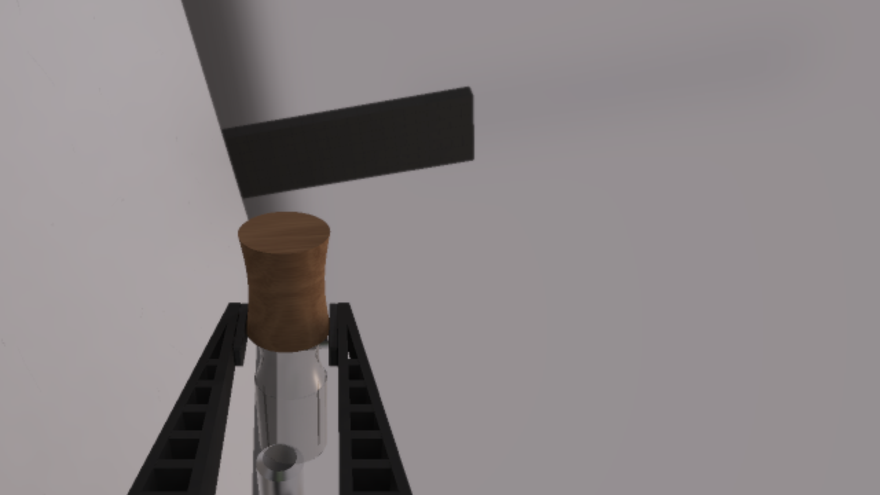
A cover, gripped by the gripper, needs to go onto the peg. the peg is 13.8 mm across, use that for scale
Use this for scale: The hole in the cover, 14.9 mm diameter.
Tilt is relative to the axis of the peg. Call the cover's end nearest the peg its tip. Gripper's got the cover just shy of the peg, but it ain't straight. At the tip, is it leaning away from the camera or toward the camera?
Toward

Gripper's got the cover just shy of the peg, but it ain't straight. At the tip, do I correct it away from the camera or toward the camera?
Away

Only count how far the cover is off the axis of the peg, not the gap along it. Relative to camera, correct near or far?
Near

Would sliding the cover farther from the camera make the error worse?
Yes

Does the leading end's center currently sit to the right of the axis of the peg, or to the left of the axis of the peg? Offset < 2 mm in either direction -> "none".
Right
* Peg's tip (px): (279, 457)
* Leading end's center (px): (293, 440)
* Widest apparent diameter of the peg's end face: 34 px
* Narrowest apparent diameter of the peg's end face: 27 px
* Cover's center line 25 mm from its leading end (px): (290, 370)
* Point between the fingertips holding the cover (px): (289, 311)
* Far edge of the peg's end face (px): (279, 444)
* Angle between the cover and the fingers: 91 deg
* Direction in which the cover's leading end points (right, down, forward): [0.00, 0.82, 0.57]
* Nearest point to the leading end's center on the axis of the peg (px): (278, 445)
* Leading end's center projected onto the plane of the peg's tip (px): (294, 452)
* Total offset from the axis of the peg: 4 mm
